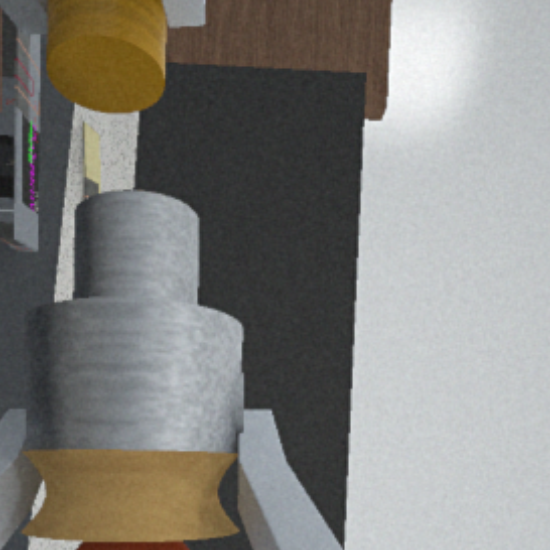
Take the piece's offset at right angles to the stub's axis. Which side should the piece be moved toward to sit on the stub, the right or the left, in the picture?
left

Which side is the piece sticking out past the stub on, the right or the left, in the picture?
right

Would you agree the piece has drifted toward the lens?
No

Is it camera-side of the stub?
No.

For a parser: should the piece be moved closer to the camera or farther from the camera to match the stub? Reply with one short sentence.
It should be moved closer to the camera.
